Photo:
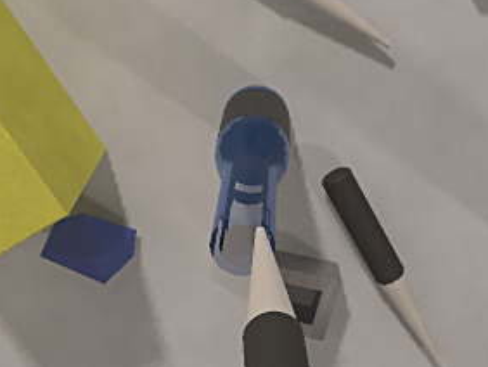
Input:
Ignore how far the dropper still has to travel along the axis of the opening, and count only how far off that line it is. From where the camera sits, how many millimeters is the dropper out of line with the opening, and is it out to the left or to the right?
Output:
3.8 mm, to the right

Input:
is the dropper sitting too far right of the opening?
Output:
yes

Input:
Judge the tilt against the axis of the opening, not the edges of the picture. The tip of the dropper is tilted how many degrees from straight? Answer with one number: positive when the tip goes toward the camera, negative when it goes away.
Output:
+3°

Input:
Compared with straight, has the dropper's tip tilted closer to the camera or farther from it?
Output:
Closer to the camera.

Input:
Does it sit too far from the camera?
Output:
No.

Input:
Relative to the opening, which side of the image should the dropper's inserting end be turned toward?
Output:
Right

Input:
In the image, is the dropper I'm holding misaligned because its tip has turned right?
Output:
No
